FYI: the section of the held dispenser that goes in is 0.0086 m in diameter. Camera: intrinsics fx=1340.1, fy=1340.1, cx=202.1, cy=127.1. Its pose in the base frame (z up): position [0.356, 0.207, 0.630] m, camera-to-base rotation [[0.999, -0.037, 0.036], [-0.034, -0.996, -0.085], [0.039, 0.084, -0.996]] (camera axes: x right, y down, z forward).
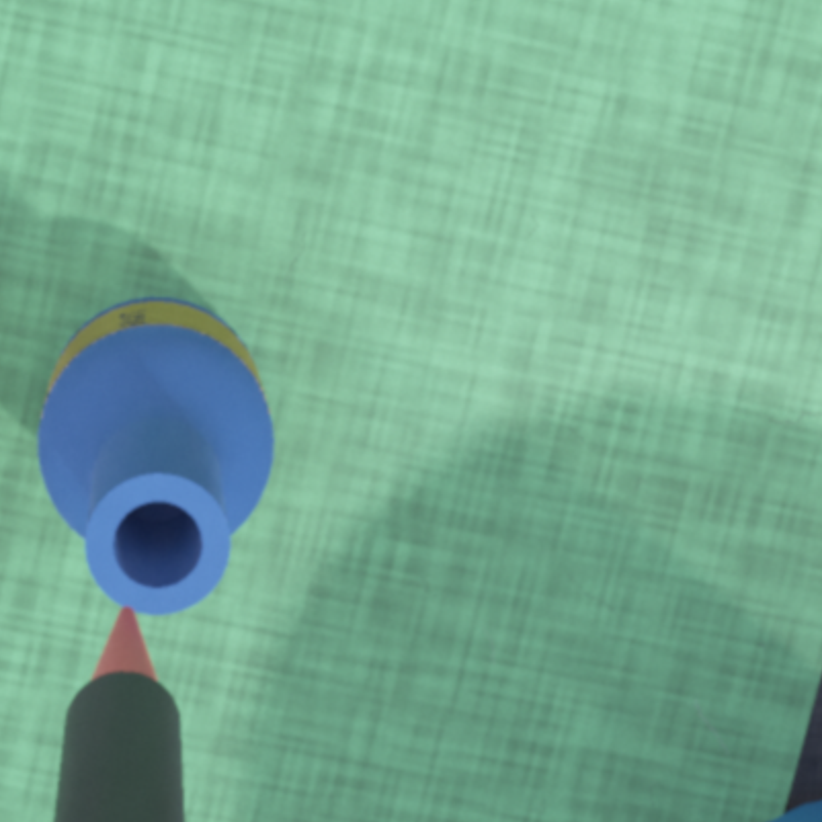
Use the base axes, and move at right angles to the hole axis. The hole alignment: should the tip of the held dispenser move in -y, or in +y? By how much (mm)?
3 mm +y
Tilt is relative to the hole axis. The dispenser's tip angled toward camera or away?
toward
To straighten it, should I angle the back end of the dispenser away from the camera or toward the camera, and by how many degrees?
Toward the camera, 2 degrees
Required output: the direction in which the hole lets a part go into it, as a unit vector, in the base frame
[0.00, 0.00, -1.00]
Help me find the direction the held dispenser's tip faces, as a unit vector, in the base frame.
[0.00, 0.04, -1.00]
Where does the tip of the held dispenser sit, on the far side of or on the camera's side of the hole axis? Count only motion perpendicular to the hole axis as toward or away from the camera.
Far side
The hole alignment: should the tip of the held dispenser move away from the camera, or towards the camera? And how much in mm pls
3 mm towards
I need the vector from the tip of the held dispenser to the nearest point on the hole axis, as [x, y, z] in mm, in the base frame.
[3.6, 2.8, 0.0]
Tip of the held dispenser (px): (126, 613)
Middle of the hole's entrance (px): (157, 544)
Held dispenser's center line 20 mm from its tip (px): (123, 715)
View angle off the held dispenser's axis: 27°
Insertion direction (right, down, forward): [-0.04, -0.08, 1.00]
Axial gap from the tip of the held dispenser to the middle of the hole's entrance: 12 mm
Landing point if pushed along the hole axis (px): (128, 569)
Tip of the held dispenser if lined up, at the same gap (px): (158, 587)
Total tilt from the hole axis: 2°
